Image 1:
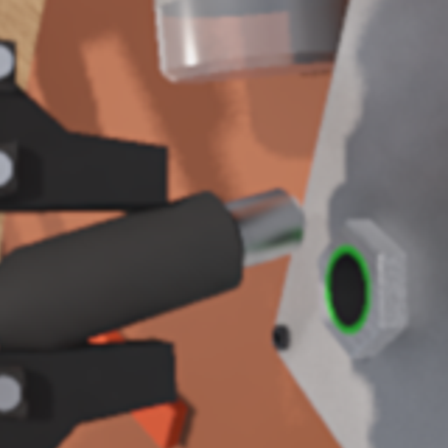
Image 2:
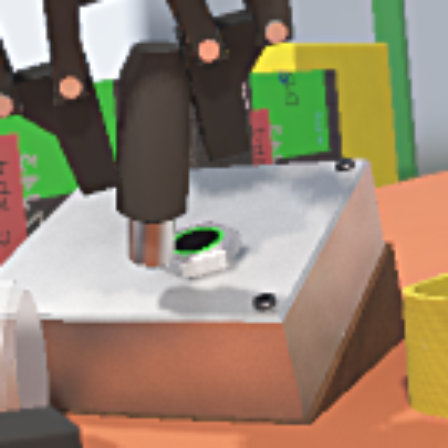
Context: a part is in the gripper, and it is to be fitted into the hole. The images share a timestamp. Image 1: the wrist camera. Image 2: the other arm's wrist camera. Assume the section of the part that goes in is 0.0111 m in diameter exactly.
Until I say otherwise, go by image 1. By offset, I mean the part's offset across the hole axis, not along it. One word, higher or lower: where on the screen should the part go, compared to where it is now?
lower

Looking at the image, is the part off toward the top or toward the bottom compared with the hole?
It's off toward the top of the image.

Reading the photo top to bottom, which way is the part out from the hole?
Toward the top

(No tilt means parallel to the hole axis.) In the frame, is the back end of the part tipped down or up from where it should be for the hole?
down

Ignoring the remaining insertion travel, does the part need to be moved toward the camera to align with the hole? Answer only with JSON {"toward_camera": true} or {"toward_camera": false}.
{"toward_camera": true}

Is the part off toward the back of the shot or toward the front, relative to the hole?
Toward the back
